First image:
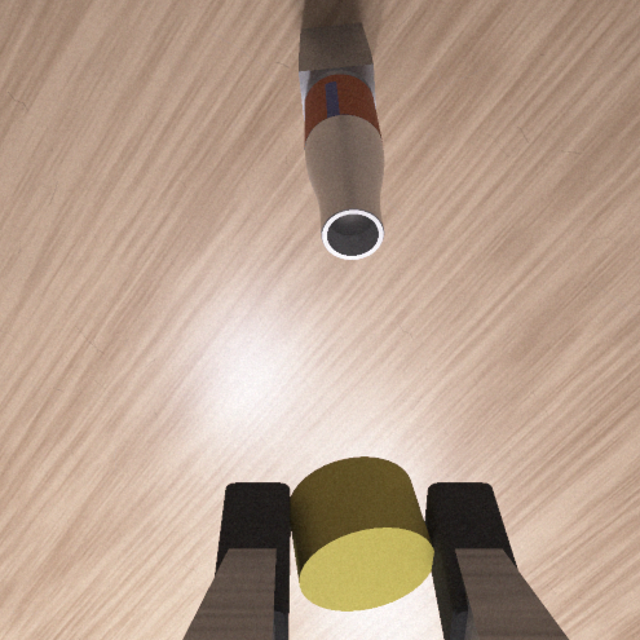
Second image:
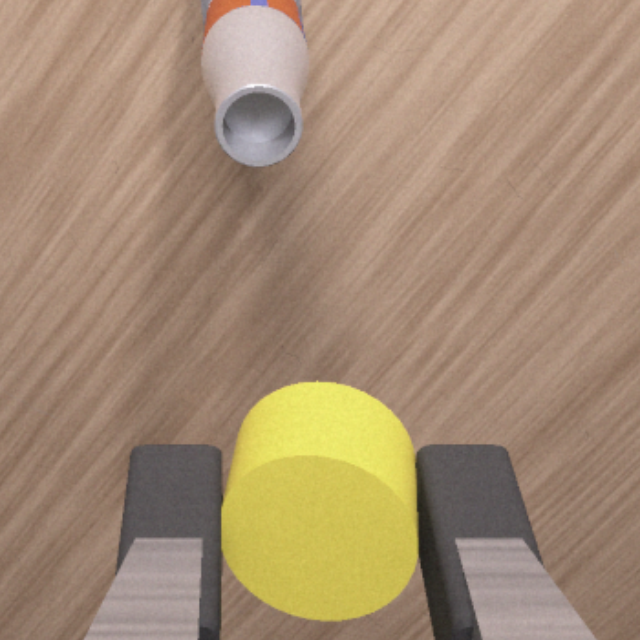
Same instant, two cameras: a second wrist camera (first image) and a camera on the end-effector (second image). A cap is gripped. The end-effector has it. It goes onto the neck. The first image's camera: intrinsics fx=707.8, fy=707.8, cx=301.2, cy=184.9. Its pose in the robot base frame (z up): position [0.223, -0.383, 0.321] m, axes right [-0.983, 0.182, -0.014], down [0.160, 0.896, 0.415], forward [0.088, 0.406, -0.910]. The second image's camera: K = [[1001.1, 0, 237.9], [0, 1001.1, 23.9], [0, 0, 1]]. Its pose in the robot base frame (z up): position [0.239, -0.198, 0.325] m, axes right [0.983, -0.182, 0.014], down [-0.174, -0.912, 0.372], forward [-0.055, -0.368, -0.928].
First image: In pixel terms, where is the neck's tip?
(352,235)
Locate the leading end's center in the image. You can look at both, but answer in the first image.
(350,498)
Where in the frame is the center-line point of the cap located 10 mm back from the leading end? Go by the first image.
(364,555)
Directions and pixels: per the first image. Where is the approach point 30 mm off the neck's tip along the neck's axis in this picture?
(360,309)
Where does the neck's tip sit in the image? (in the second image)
(258,126)
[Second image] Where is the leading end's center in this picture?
(324,458)
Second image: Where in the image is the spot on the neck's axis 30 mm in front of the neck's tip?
(262,189)
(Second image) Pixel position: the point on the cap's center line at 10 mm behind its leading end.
(318,522)
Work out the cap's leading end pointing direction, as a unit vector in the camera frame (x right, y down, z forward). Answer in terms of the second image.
[0.15, -0.27, 0.95]
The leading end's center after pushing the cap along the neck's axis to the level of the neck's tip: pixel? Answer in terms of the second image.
(288,168)
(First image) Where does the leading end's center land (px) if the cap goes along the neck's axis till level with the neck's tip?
(331,208)
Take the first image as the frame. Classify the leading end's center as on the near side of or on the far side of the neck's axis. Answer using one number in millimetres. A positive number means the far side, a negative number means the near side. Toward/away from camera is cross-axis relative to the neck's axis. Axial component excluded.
-9
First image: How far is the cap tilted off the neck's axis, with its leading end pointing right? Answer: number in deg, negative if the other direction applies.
-8.7
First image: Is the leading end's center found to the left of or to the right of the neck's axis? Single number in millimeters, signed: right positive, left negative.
-5
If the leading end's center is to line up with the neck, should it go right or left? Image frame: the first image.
right
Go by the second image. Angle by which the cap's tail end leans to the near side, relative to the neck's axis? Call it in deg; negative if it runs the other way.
-0.4
